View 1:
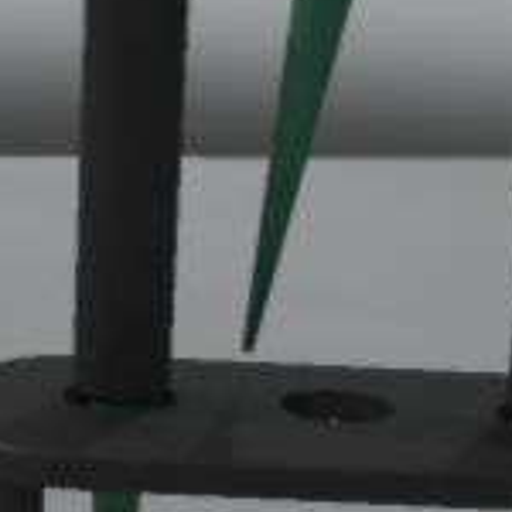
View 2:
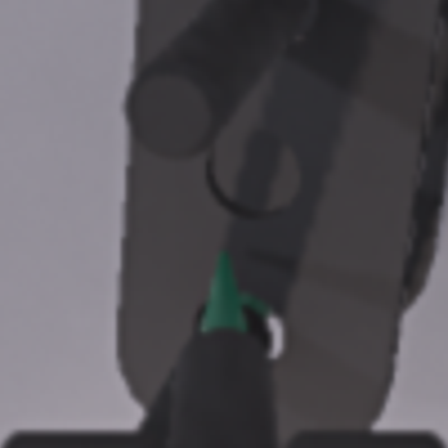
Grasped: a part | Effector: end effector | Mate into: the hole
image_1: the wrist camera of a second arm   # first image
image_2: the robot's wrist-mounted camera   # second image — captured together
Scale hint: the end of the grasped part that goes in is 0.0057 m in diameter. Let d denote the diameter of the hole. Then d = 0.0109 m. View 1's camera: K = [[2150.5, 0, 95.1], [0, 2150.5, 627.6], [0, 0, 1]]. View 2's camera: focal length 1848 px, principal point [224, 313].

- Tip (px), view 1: [247, 349]
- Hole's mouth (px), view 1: [336, 406]
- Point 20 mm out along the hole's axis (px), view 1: [354, 190]
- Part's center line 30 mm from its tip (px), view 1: [313, 38]
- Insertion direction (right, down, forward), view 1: [-0.04, 0.93, 0.38]
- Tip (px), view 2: [224, 256]
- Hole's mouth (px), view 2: [252, 174]
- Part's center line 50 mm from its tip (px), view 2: [224, 406]
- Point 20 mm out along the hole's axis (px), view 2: [212, 235]
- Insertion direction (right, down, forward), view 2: [0.22, -0.38, 0.90]
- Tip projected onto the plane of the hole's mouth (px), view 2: [232, 242]
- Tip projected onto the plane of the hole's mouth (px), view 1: [244, 397]
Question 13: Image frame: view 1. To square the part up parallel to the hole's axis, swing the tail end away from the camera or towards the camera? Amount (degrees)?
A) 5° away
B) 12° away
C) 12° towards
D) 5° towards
B
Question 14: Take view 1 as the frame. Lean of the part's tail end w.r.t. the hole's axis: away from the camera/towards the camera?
Towards
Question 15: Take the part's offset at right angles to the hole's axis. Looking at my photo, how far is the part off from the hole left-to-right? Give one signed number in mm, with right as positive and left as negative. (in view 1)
-9 mm
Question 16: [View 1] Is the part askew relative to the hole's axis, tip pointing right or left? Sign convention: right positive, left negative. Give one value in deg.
-8
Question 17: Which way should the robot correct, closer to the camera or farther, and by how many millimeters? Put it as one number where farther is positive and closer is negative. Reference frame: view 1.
-1 mm
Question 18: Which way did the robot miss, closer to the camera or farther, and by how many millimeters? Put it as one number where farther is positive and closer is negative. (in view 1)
+1 mm
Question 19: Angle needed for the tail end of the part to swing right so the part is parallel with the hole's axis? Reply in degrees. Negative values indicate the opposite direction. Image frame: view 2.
-13
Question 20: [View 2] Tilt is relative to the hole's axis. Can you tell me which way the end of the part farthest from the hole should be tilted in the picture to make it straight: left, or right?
Left
